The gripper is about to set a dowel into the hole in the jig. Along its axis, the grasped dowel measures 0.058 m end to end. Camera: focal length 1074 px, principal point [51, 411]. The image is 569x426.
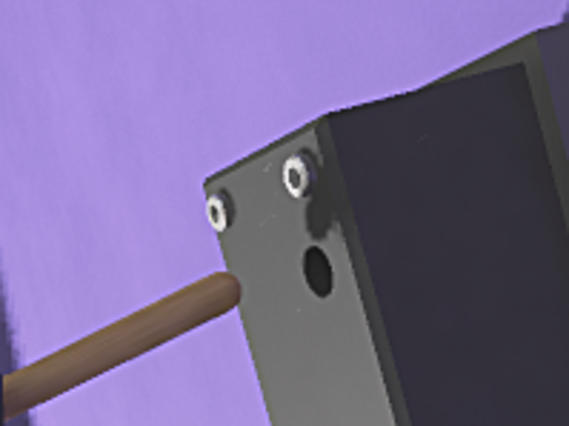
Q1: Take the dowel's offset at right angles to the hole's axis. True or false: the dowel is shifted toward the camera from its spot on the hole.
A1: False
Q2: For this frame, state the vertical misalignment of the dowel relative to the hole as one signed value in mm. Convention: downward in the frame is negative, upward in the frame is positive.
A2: +1.4 mm
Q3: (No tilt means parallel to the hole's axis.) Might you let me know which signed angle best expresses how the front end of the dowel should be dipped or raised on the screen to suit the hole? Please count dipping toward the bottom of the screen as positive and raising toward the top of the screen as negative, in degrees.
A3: +10°
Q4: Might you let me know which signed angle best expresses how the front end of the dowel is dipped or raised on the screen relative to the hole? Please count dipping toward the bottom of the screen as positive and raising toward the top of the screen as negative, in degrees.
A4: -10°
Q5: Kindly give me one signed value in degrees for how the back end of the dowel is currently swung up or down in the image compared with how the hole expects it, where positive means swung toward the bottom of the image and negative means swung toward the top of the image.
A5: +10°
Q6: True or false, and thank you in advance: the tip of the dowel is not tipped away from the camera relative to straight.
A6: True
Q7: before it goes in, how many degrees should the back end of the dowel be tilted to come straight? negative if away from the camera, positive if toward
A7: +20°
